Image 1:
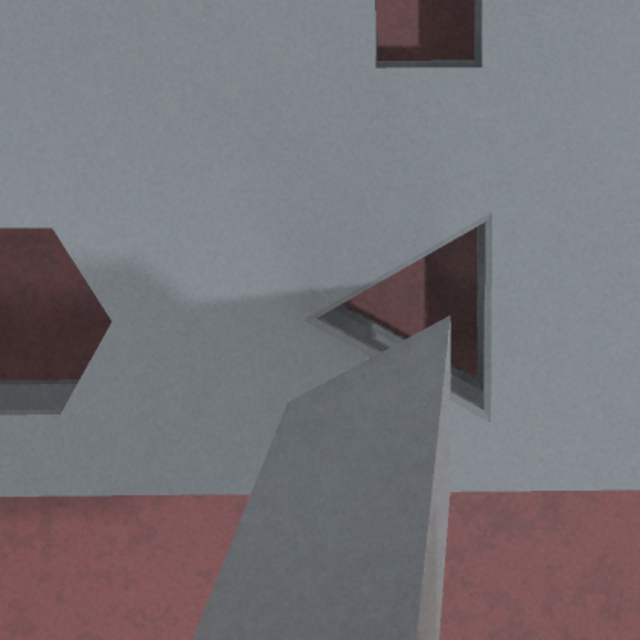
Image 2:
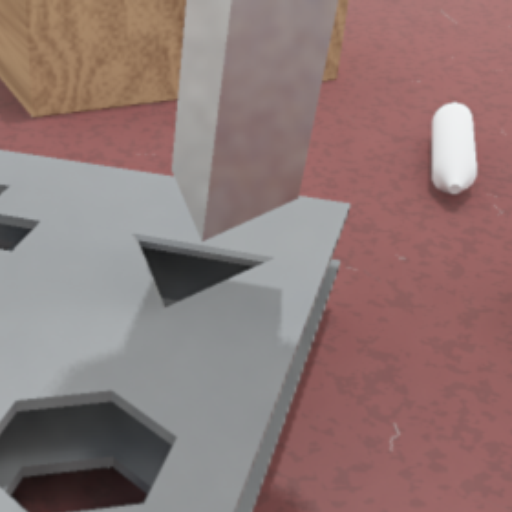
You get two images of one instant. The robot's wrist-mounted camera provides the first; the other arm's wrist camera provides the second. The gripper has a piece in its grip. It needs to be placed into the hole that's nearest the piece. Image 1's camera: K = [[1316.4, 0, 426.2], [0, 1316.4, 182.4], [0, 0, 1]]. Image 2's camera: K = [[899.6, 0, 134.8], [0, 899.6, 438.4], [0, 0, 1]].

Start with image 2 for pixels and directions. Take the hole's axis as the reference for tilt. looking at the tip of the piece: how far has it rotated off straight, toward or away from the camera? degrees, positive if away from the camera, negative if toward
+5°
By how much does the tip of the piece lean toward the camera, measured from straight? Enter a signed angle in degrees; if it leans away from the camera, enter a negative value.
-5°
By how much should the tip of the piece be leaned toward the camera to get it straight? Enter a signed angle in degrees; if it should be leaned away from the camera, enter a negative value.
5°
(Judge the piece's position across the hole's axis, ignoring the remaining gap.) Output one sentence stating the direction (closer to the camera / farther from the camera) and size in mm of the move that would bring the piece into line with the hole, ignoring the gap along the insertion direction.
Move it 7 mm farther from the camera.
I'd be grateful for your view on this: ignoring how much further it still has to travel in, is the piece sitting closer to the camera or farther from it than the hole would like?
closer
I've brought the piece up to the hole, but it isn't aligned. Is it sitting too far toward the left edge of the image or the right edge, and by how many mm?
The right edge, 6 mm
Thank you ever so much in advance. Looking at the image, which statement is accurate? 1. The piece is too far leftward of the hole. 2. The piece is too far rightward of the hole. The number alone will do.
2
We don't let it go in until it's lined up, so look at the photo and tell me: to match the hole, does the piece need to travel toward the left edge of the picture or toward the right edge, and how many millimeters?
Toward the left edge, 6 mm
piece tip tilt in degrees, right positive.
-3
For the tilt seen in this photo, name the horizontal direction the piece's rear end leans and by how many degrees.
Right, 3°
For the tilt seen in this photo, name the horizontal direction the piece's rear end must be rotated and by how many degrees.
Left, 3°
